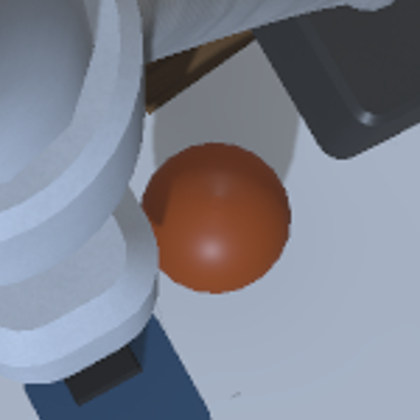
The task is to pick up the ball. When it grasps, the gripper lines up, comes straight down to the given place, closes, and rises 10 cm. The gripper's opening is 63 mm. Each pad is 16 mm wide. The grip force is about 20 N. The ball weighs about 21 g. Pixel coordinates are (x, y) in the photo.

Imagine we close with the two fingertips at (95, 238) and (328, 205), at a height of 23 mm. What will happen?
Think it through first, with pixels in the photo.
Way in: clear.
The fingers overlap it by 17 mm from their tips.
Width at the pads: 39 mm
Once gripped, the pads press on it about 10° from head-on.
Weight: about 21 g
Center of mass: (214, 218), 2 mm horizontally from the middle of where it's gripped
The pads can hold that.
Answer: It's held firmly, and lifts cleanly.
